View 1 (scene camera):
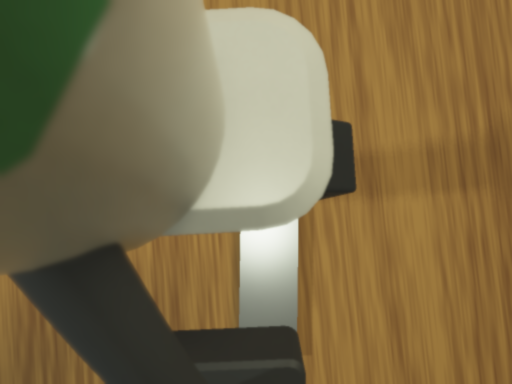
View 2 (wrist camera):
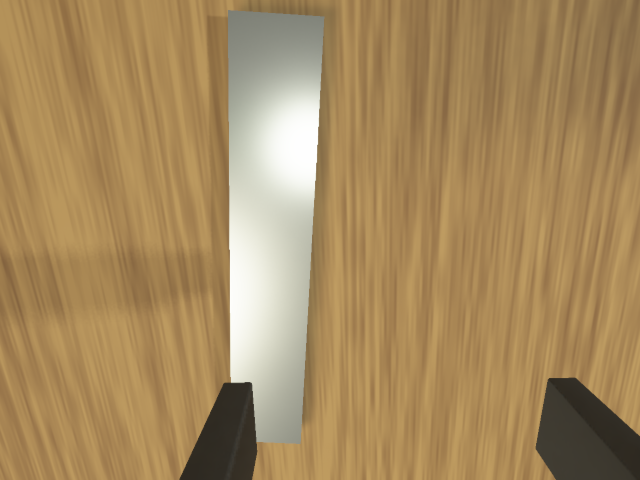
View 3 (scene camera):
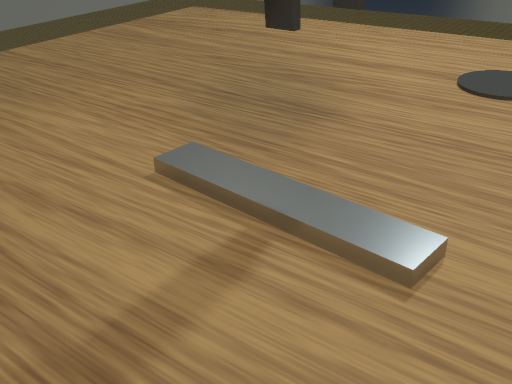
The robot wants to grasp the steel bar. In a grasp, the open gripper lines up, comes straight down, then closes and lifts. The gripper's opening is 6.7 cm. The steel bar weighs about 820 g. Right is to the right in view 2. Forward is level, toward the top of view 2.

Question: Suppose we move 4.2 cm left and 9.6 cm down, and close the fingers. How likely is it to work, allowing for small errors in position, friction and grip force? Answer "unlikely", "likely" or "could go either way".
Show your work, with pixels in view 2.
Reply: Open fingertips: (197, 270) and (340, 268)
Their height above the table: 2.0 cm
Way in: clear.
Between the pads: nothing. They close 0.8 cm short of it.
Answer: unlikely
